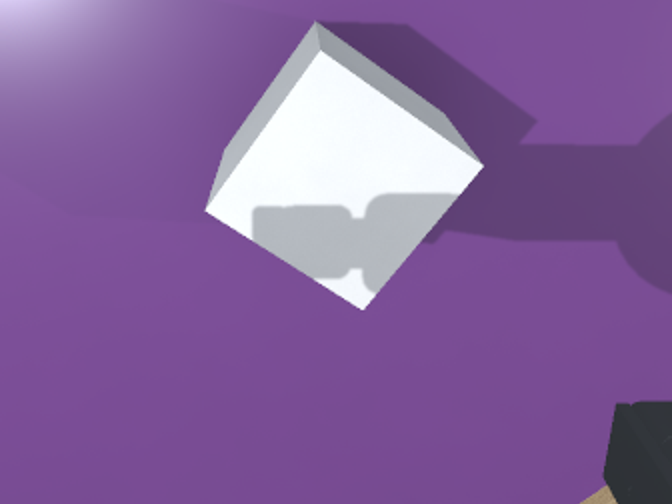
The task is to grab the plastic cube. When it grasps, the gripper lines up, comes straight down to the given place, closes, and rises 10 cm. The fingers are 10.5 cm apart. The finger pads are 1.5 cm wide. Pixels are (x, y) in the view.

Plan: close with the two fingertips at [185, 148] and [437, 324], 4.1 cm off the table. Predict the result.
It's held firmly, and lifts cleanly.
